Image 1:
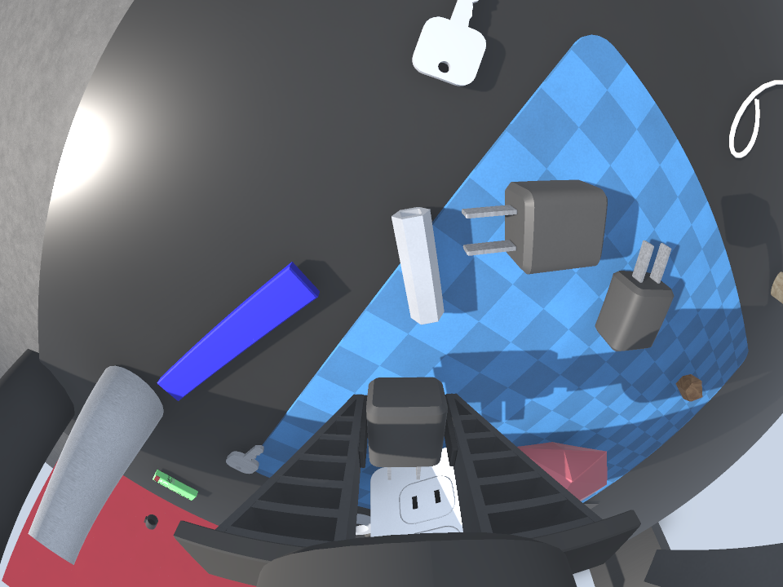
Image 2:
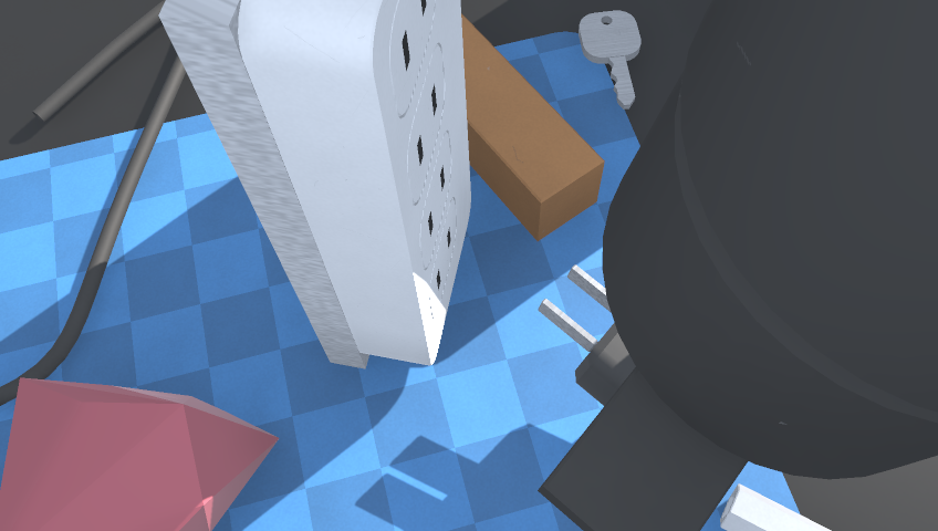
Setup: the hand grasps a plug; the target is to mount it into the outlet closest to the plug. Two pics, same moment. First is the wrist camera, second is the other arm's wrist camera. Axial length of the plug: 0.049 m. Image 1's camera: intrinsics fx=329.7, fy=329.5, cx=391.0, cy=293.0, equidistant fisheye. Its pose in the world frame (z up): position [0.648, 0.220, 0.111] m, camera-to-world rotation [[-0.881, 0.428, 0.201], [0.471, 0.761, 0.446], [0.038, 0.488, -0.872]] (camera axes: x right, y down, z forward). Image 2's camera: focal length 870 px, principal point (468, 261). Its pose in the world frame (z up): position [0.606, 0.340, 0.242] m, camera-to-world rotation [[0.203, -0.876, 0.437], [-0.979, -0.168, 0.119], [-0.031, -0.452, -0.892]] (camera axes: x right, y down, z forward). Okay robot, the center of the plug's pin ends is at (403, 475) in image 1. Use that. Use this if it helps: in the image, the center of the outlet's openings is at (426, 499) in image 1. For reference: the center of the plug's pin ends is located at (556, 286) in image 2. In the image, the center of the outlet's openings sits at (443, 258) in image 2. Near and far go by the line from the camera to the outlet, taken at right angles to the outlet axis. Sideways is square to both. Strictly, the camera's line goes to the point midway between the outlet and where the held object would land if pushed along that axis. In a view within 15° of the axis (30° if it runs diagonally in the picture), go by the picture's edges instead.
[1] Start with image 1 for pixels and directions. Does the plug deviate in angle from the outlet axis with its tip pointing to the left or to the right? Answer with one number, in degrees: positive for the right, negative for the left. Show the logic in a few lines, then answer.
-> Tip at (403, 475)
30 mm back along its center line: (405, 429)
If it were straight, that would be at (369, 444)
The difference has a component of 35.1 px to the right
At about 2.51 px/mm, that's 35.1 / 2.51 = 14.0 mm
Its tail end leans asin(14.0 / 30) = 28° that way, so its tip points to the left
So: -28

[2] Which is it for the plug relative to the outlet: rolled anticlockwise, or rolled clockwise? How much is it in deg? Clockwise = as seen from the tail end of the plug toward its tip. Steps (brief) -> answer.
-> Across its tip, its midline runs from (387, 475) to (419, 475)
Matched to the outlet, that would run from (387, 475) to (419, 475)
So it's rolled about 0°
So: 0°

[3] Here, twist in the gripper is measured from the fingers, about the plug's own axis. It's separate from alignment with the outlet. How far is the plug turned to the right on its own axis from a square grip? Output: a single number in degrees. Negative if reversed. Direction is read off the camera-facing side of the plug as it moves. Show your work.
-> Across its tip, its midline runs from (387, 475) to (419, 475)
Square in the fingers, that would run from (387, 475) to (419, 475)
So it's rolled about 0°
So: 0
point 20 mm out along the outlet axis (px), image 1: (409, 485)
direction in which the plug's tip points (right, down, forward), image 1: [0.00, 0.94, 0.35]
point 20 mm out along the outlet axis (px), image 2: (517, 271)
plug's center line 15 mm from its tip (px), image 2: (601, 323)
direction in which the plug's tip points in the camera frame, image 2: [-0.76, -0.63, 0.18]
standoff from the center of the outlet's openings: 30.5 mm
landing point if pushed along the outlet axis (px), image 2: (442, 267)
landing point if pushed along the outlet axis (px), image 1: (430, 497)
